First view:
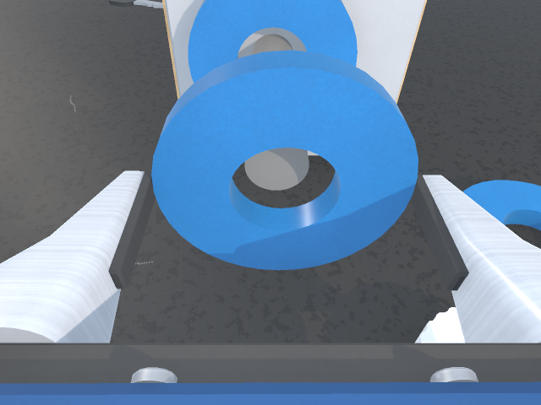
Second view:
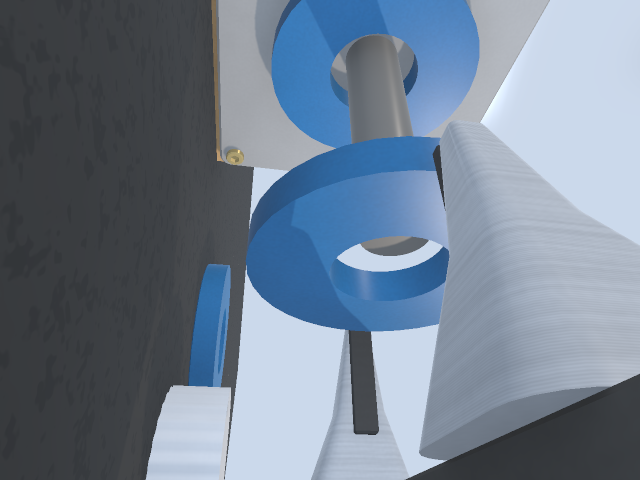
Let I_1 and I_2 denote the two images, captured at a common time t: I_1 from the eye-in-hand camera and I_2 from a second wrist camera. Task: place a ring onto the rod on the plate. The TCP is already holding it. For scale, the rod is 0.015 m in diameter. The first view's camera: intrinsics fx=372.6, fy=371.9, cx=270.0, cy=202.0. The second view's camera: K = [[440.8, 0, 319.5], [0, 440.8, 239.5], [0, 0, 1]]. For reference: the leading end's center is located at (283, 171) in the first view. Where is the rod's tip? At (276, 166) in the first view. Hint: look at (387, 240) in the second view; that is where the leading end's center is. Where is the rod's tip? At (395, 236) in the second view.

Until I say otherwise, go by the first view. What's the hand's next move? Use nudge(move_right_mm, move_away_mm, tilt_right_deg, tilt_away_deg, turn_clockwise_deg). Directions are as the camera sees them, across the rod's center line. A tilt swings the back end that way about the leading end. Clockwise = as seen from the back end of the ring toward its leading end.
nudge(-1.4, -1.3, 0, 0, 0)
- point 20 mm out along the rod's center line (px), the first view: (279, 230)
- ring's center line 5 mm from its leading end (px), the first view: (284, 185)
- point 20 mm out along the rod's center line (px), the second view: (407, 326)
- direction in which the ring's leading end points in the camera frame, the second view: [-0.01, -0.81, 0.58]
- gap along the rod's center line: 0.3 mm
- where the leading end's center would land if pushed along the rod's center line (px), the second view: (387, 239)
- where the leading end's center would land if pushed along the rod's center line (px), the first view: (283, 170)
